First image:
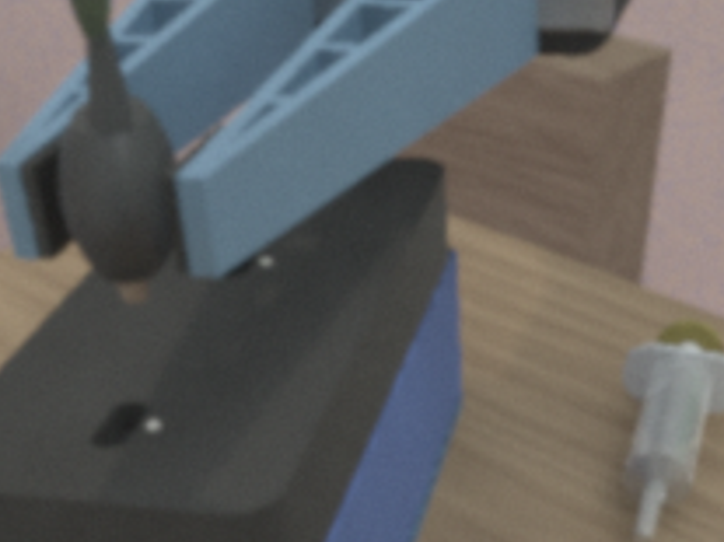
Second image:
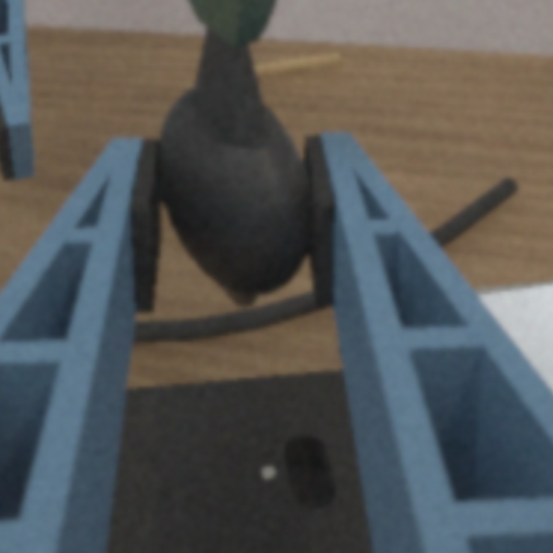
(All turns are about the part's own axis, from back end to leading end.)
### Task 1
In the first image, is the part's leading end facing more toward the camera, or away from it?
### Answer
Away
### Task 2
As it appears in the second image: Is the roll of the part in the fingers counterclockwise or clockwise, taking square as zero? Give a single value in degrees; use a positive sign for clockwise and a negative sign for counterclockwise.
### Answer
-27
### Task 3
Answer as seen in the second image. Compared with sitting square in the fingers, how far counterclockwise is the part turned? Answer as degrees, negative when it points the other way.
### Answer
27
